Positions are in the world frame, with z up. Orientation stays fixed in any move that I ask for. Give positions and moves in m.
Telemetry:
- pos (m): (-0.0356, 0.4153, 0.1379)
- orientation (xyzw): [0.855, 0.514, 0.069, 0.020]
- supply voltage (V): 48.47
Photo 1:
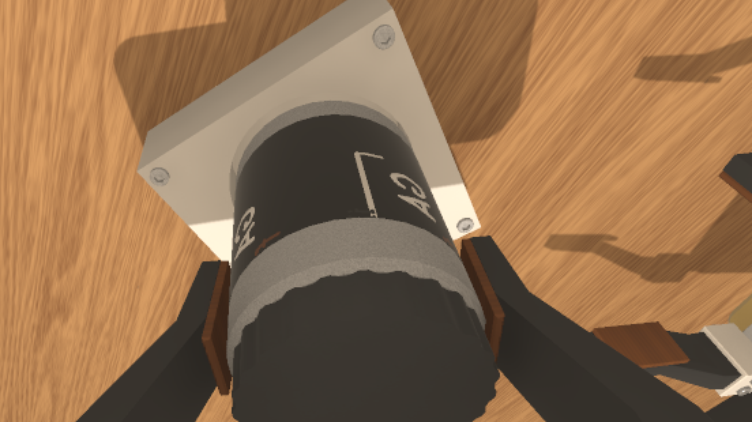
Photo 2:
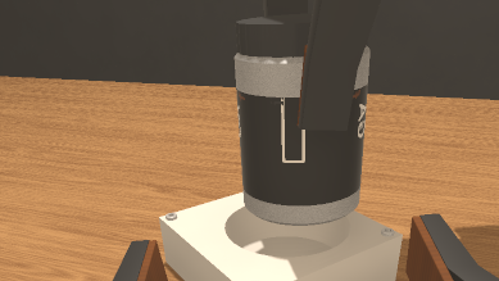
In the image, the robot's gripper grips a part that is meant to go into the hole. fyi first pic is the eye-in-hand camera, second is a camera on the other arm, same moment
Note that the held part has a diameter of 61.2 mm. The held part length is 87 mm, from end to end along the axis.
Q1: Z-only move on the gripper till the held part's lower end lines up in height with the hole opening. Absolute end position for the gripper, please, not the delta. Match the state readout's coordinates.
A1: (-0.0356, 0.4153, 0.1253)
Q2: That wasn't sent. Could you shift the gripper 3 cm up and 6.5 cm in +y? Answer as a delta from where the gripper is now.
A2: (0.0000, 0.0650, 0.0300)
